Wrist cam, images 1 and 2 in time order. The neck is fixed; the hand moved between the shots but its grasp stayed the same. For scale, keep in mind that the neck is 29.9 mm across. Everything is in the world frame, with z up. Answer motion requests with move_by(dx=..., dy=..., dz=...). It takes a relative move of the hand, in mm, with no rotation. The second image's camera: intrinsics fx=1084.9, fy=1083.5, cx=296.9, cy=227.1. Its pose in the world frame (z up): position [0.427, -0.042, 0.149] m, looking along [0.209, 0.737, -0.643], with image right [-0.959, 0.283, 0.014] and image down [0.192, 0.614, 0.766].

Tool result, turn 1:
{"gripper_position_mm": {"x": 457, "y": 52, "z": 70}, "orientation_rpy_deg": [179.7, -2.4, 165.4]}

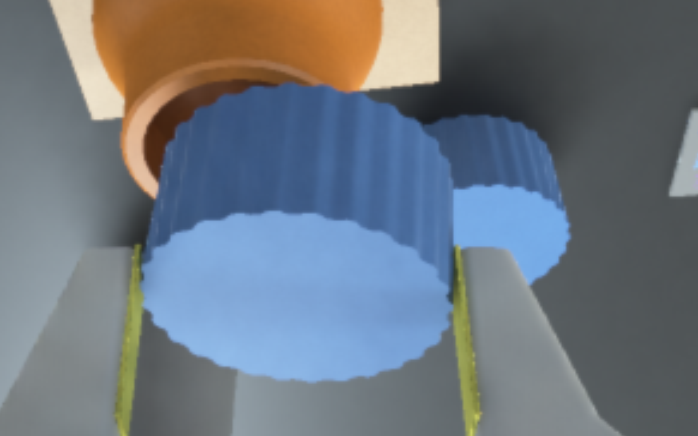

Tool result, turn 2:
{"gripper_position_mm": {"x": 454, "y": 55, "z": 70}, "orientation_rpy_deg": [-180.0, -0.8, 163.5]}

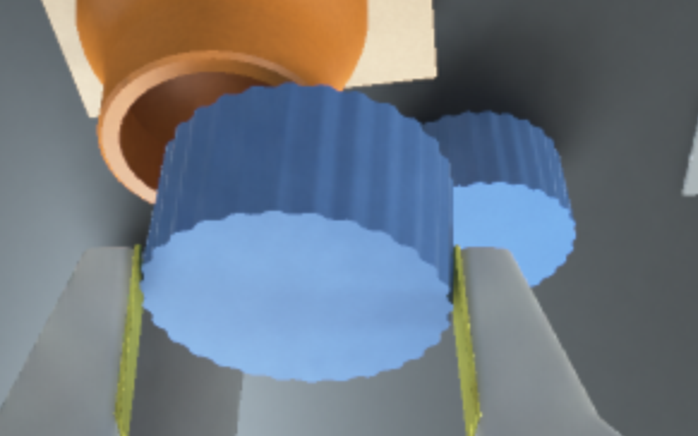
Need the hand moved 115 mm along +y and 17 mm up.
move_by(dx=0, dy=115, dz=17)
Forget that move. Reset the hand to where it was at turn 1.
move_by(dx=3, dy=-3, dz=0)
